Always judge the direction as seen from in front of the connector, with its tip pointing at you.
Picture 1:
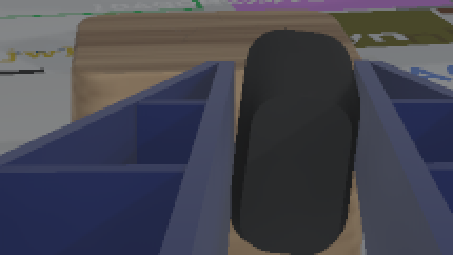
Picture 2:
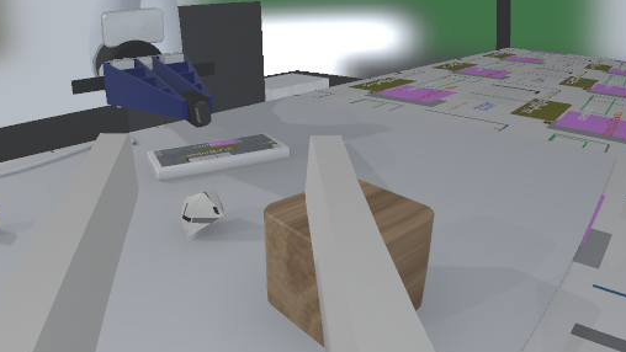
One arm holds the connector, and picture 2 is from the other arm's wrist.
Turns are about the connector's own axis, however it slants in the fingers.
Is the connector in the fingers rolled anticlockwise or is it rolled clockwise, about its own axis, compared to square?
anticlockwise

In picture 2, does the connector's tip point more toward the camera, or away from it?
toward

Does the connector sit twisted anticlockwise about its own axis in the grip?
yes
